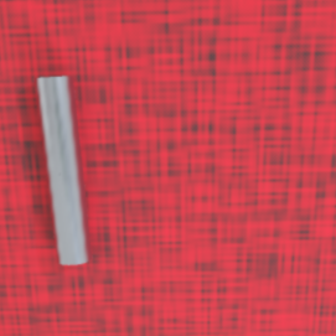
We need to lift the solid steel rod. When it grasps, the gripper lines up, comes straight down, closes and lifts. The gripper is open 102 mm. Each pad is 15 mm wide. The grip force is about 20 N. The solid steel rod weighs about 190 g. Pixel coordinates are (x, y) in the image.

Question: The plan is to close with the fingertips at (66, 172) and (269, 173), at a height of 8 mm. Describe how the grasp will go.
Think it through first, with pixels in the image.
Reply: Way in: a finger hits the solid steel rod at (59, 160).
Answer: A finger hits the solid steel rod on the way in.
